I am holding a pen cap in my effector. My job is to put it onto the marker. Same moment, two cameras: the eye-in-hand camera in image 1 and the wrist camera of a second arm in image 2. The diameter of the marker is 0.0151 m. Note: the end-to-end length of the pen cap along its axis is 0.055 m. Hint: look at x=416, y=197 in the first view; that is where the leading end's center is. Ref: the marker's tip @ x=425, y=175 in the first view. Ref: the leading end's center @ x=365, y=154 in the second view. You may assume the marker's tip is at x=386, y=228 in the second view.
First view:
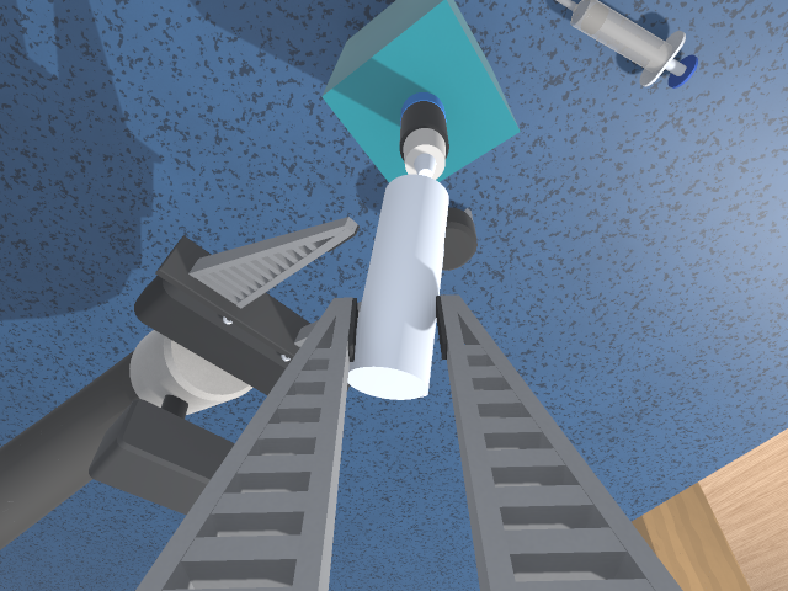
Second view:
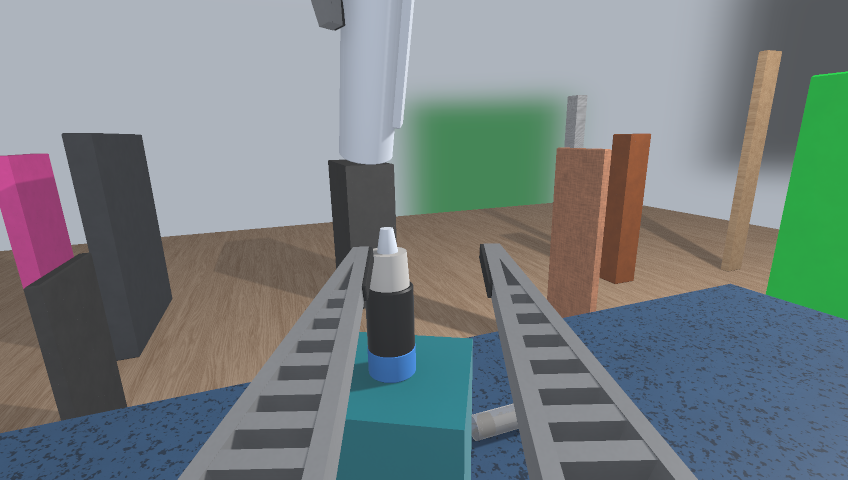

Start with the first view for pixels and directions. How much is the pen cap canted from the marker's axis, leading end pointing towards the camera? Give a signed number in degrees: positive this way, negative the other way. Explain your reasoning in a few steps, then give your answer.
If it were straight, the pen cap would be seen about 28° from end-on
It's seen about 46° from end-on
Its back end leans 46 - 28 = 18° farther from the camera, so its leading end points closer to the camera
Answer: 18

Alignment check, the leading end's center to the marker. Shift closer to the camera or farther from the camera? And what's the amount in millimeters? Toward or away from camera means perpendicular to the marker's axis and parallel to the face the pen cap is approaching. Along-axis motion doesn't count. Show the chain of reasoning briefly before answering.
The first view: leading end at x=416, y=197, marker at x=425, y=175
The second view: leading end at x=365, y=154, marker at x=386, y=228
Let g be the gap along the axis, d the offset away from the first view's camera, and s the offset to the right in the first view
s ≈ -2.8 mm
In the first view it looks 5.9 mm out along the axis: 0.43 g + 0.9 d + 0.02 s = 5.9
In the second view it looks 25.2 mm out along the axis: 0.98 g - 0.16 d + 0.15 s = 25.2
Solving: g = 25.3 mm, d = -5.4 mm
Answer: 5.4 mm farther

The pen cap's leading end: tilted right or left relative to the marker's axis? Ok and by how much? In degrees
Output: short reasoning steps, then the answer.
Leading end at x=416, y=197
50 mm back along its center line: x=390, y=362
If it were straight, that would be at x=418, y=320
The difference has a component of 32.2 px left
At about 4.78 px/mm, that's 32.2 / 4.78 = 6.7 mm
Its back end leans asin(6.7 / 50) = 8° that way, so its leading end points right
Answer: 8° right
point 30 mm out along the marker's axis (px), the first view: x=427, y=223
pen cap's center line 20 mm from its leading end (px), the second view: x=368, y=93
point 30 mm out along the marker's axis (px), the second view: x=382, y=140
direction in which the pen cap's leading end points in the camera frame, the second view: [-0.12, 0.84, 0.53]
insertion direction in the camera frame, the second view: [0.02, 0.97, 0.26]
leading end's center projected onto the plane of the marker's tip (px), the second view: x=369, y=227
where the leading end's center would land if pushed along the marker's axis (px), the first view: x=416, y=159
